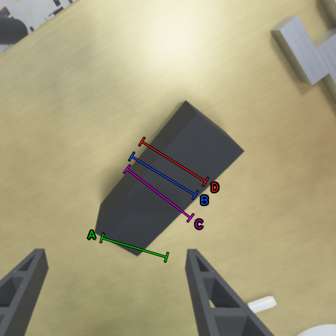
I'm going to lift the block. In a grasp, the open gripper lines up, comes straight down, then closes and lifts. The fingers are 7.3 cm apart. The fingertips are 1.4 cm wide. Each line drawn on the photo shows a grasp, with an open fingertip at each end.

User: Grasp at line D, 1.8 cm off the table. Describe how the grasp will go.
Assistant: It's held firmly, and lifts cleanly.
